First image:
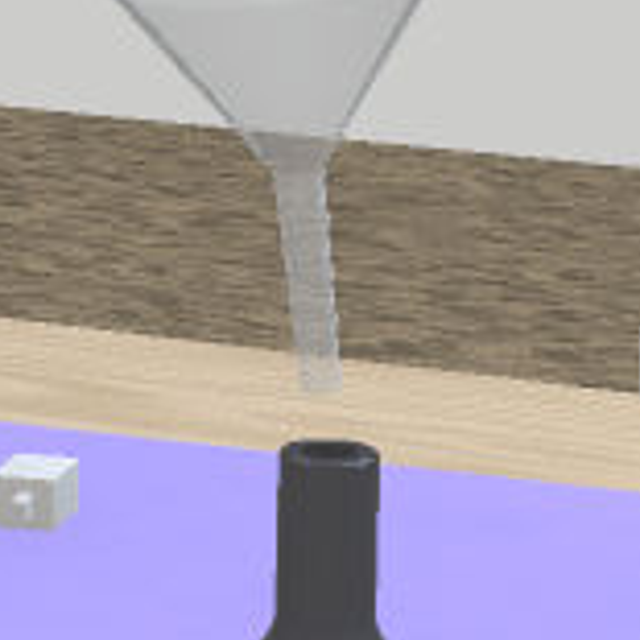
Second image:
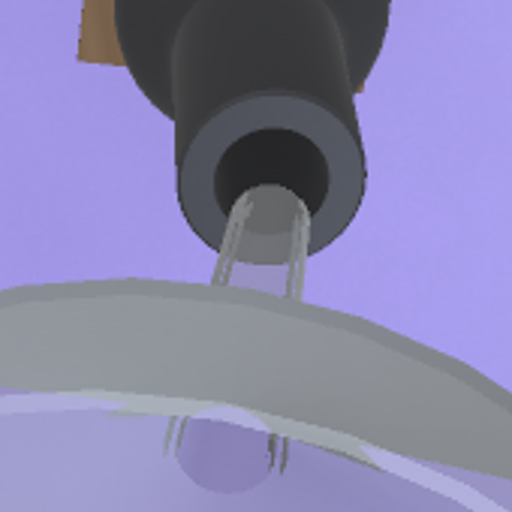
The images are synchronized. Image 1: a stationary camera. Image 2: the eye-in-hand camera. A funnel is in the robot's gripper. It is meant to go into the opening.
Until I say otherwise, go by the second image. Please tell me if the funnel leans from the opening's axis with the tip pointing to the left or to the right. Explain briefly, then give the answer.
Tip at x=269, y=222
30 mm back along its center line: x=235, y=396
If it were straight, that would be at x=291, y=423
The difference has a component of 51.8 px to the left
At about 14.31 px/mm, that's 51.8 / 14.31 = 3.6 mm
Its tail end leans asin(3.6 / 30) = 7° that way, so its tip points to the right
Answer: right
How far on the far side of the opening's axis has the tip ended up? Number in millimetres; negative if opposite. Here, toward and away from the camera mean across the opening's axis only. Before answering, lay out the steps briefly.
The second image: tip at x=269, y=222, opening at x=271, y=182
The first image: tip at x=321, y=389, opening at x=329, y=450
Let g be the gap along the axis, d the offset away from the second image's camera, and s the offset to the right in the second image
s ≈ -0.5 mm
In the second image it looks 3.2 mm out along the axis: 0.45 g + 0.9 d = 3.2
In the first image it looks 9.9 mm out along the axis: 0.97 g - 0.09 d + 0.23 s = 9.9
Solving: g = 10.2 mm, d = -1.5 mm
Answer: -1.5
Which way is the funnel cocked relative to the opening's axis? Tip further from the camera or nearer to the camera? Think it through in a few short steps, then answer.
If it were straight, the funnel would be seen about 28° from end-on
It's seen about 24° from end-on
Its tail end leans 28 - 24 = 4° nearer to the camera, so its tip points further from the camera
Answer: further
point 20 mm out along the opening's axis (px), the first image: x=332, y=330
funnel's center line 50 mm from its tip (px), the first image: x=290, y=94
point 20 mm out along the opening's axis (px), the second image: x=284, y=296
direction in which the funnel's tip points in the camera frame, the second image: [0.15, -0.59, 0.80]
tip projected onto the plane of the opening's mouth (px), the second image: x=263, y=167
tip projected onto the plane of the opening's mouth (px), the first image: x=319, y=450
